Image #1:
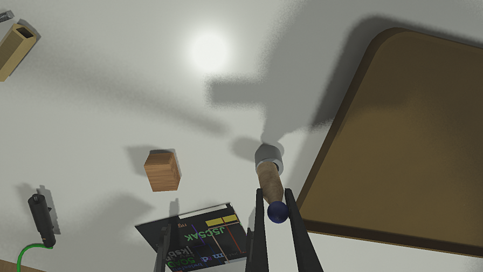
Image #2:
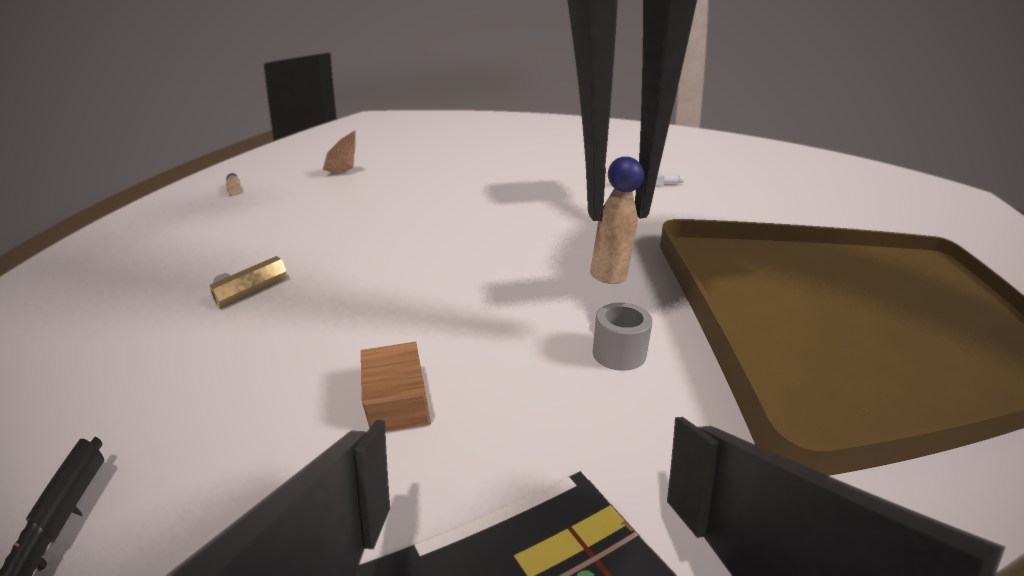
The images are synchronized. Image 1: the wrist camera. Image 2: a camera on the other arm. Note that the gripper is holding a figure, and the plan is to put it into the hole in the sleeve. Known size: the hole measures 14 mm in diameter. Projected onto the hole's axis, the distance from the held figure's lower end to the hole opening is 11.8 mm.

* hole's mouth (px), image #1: (269, 169)
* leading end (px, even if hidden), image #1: (266, 168)
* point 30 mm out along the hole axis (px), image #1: (273, 199)
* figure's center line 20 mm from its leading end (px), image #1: (271, 189)
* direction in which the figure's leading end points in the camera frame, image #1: [-0.09, -0.53, 0.84]
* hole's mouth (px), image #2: (624, 316)
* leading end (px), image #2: (608, 275)
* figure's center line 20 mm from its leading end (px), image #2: (617, 224)
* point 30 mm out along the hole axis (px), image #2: (633, 240)
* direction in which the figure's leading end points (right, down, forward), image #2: [-0.08, 0.87, 0.48]
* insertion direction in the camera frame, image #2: [0.01, 0.87, 0.50]
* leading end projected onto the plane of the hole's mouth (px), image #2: (605, 303)
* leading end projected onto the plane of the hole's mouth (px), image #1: (265, 158)

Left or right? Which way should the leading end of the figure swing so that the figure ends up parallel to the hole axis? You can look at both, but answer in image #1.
right

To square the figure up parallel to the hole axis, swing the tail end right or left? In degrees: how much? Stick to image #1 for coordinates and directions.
5° left

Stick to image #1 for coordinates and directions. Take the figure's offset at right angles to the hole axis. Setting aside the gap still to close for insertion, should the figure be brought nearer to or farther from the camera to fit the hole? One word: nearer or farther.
farther

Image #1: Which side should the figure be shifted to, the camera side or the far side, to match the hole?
The far side, 11 mm.

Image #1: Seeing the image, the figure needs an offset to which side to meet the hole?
The right

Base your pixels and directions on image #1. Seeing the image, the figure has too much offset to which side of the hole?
The left

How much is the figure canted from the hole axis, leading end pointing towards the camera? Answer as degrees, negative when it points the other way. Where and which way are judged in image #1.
1

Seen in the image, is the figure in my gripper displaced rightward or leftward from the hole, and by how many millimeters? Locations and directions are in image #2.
Leftward, 8 mm

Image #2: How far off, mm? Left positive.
8 mm
